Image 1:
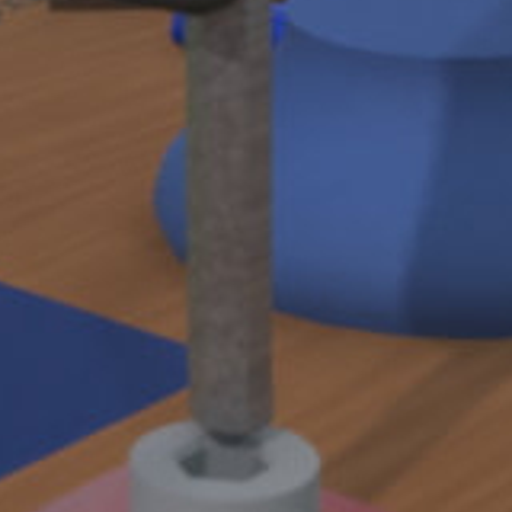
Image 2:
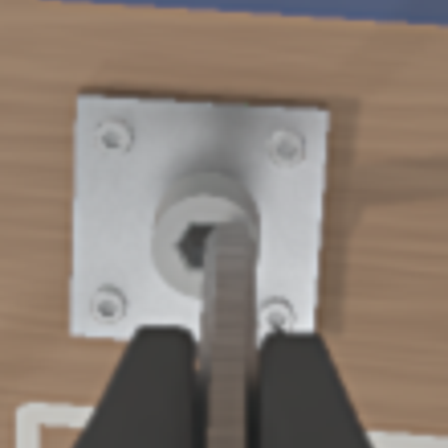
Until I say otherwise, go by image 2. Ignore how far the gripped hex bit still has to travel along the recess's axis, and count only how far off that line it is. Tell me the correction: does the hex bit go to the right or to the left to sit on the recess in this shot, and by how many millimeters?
To the left, 3.3 millimeters

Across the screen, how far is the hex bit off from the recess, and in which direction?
3.3 mm to the right

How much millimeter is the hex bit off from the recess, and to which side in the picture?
3.3 mm to the right

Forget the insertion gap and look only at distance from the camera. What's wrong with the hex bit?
Too close to the camera.
